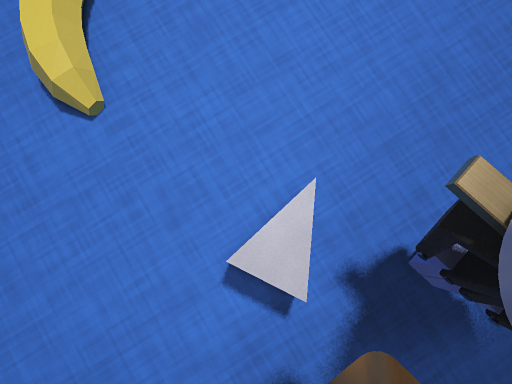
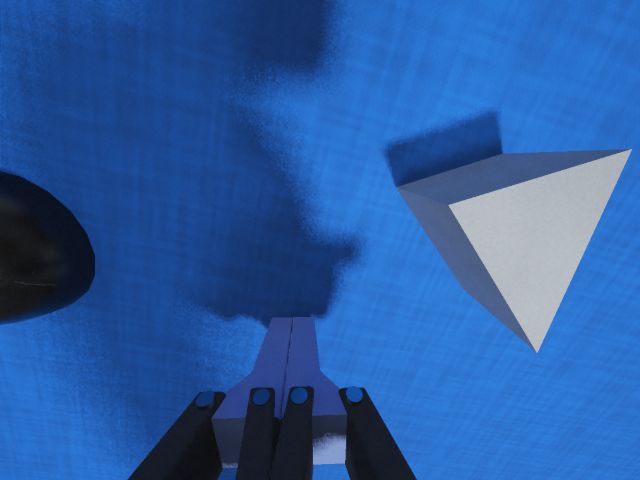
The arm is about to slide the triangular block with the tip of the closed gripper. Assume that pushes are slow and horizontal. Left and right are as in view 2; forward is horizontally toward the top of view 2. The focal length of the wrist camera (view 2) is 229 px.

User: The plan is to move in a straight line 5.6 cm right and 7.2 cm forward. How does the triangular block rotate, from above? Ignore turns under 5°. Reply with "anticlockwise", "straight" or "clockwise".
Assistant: clockwise

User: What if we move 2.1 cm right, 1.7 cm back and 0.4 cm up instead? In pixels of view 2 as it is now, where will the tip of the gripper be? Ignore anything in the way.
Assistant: [339, 372]

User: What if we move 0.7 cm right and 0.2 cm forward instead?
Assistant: [310, 332]

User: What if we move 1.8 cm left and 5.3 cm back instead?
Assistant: [262, 419]
